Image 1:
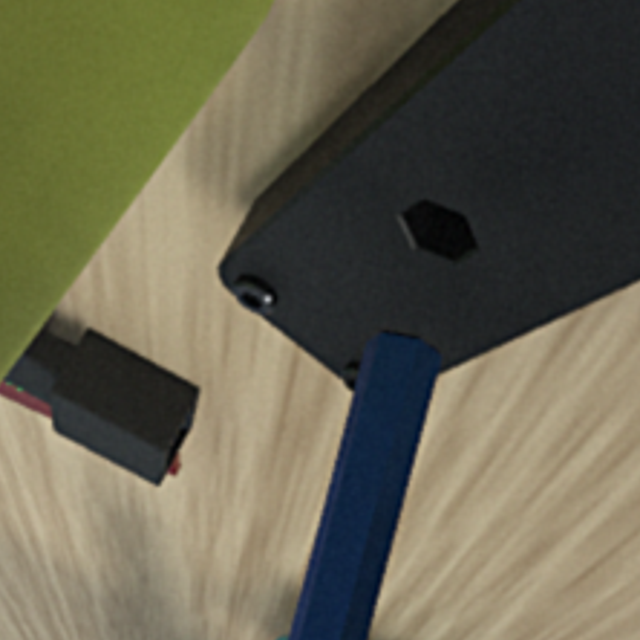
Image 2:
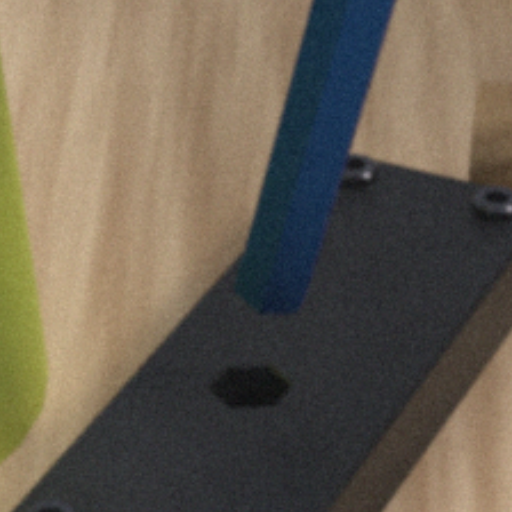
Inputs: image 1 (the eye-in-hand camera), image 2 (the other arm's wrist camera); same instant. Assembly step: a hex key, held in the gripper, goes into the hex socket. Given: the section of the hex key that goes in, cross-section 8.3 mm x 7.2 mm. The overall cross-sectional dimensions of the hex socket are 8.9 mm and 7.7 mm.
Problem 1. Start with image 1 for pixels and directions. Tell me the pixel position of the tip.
(405, 344)

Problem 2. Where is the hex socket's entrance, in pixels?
(438, 233)

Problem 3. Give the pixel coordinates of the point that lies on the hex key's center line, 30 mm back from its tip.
(331, 624)

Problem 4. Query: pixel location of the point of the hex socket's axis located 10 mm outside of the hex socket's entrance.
(400, 309)

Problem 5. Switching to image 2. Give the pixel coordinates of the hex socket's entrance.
(249, 385)

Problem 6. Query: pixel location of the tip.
(270, 291)

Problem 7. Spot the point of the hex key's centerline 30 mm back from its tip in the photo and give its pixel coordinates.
(331, 79)

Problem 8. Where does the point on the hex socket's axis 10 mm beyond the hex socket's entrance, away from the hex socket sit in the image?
(250, 308)

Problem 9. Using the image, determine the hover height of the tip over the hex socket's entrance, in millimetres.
12.7 mm

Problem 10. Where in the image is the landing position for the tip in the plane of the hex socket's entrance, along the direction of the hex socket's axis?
(269, 390)

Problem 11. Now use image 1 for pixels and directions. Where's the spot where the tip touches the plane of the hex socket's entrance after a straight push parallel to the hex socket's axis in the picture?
(454, 247)

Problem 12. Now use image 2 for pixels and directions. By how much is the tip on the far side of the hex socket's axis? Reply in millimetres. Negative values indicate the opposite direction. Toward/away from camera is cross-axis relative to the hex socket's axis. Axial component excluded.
-1.0

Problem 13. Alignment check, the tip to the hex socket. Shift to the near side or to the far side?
far side

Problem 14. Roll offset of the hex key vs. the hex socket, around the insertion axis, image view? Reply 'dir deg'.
ccw 8.8

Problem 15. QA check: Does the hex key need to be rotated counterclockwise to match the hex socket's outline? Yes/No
No

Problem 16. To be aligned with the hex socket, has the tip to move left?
yes

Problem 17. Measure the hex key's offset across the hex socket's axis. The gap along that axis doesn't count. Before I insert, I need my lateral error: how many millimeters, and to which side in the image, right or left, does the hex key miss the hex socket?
2.1 mm, right

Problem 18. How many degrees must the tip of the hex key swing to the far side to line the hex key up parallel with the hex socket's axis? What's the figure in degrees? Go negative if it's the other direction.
-13.1

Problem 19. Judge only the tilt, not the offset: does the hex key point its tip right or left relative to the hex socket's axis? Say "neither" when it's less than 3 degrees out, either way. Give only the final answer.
left

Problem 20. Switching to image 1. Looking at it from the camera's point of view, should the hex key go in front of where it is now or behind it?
front

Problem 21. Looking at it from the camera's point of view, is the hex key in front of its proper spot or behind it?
behind
